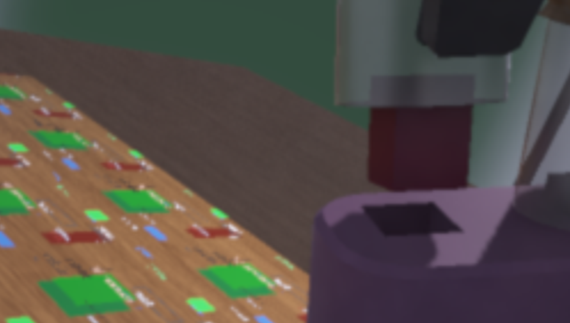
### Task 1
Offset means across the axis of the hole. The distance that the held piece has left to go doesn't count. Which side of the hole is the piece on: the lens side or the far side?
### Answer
the far side
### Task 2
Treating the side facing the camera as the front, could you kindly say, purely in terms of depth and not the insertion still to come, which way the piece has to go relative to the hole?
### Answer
Toward the front
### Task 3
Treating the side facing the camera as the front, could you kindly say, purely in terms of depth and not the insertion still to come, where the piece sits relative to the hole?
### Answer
Behind it
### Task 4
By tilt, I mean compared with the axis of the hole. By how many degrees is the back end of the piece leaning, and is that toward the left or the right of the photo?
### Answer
5°, toward the left.
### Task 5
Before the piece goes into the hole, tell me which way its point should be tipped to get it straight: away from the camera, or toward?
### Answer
Away
